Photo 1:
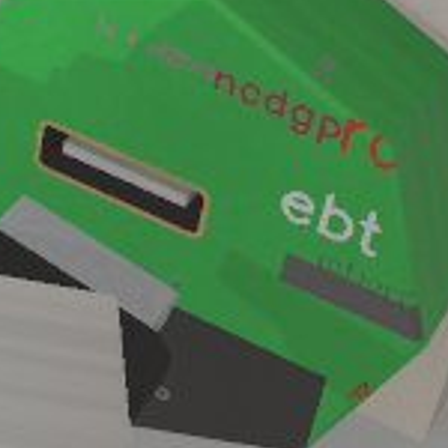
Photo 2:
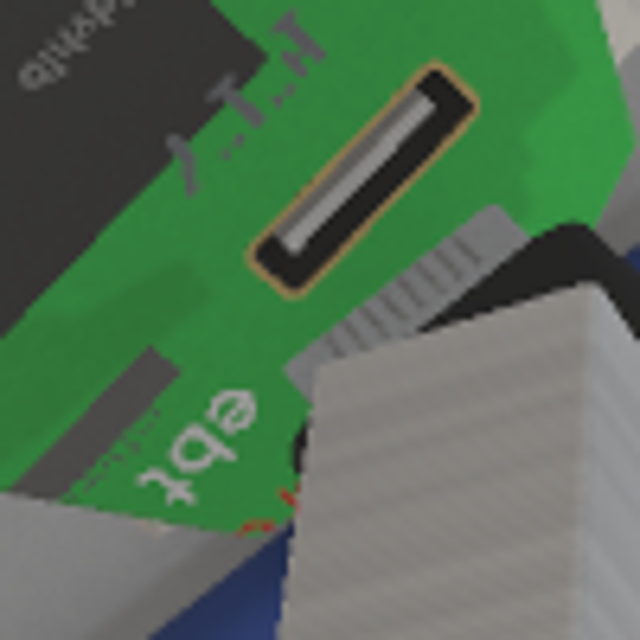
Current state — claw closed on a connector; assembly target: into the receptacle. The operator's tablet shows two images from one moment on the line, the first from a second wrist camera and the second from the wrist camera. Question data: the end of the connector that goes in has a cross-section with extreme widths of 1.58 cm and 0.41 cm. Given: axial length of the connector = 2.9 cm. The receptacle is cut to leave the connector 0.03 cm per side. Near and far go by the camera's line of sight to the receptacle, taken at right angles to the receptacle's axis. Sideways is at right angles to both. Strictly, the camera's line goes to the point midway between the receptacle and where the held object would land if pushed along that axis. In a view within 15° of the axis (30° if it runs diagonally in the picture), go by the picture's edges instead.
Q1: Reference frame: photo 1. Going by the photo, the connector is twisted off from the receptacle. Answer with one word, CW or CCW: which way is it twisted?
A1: CW
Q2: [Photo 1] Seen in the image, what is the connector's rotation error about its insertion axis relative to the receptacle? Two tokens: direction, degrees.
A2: clockwise 10
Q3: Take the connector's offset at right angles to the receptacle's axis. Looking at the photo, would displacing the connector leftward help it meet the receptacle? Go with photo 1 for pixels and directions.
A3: Yes
